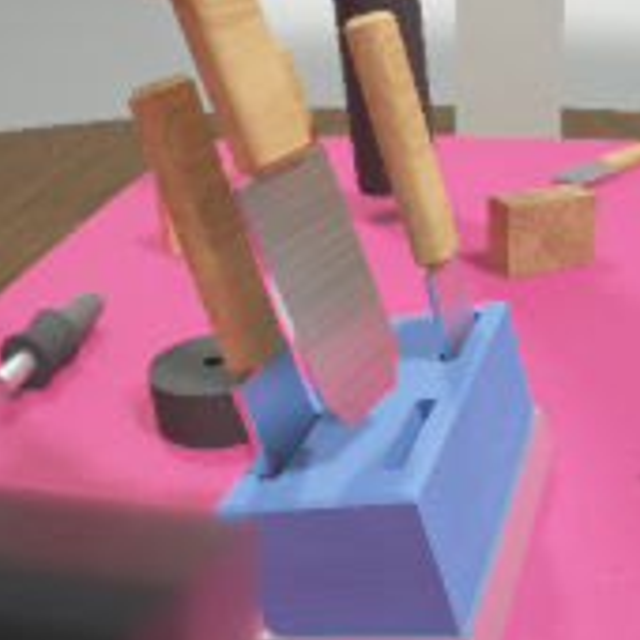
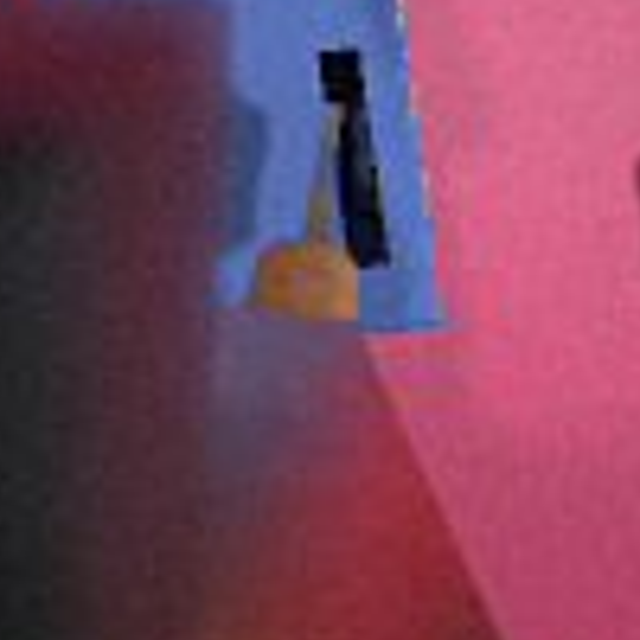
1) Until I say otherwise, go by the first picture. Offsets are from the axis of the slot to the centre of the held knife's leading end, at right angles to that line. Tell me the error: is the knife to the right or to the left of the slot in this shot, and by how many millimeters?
To the left, 5.5 millimeters
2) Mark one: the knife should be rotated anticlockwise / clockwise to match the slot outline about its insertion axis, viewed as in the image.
anticlockwise
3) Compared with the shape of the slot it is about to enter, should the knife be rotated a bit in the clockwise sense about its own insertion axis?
No
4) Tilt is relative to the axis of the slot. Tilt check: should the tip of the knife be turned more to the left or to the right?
left
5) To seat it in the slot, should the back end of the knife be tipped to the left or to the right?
right
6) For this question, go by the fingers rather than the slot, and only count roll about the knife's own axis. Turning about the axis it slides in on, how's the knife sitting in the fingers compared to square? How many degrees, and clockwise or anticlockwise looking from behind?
5 degrees clockwise
